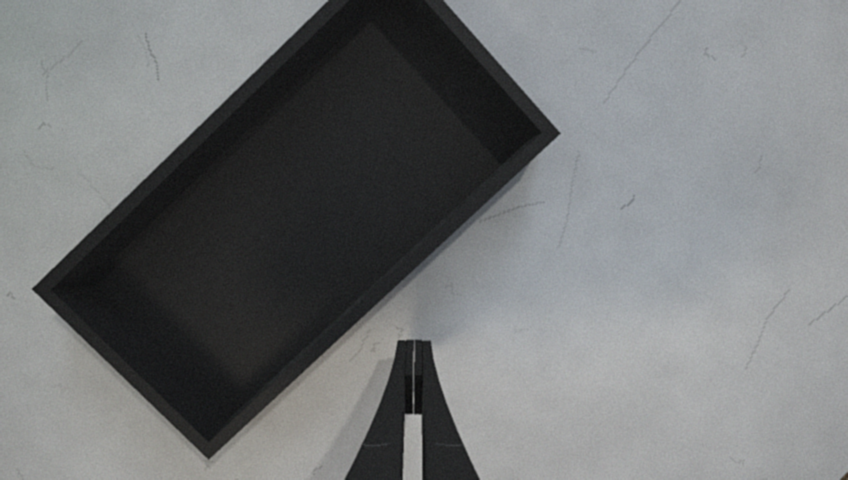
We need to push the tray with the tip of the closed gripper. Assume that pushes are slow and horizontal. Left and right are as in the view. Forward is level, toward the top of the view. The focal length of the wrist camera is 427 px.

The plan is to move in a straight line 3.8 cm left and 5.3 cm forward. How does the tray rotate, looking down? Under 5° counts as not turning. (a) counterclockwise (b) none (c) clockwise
b

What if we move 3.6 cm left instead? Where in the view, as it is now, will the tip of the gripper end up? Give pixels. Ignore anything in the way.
(300, 359)

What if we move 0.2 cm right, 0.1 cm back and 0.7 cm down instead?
(420, 354)

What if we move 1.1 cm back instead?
(414, 392)
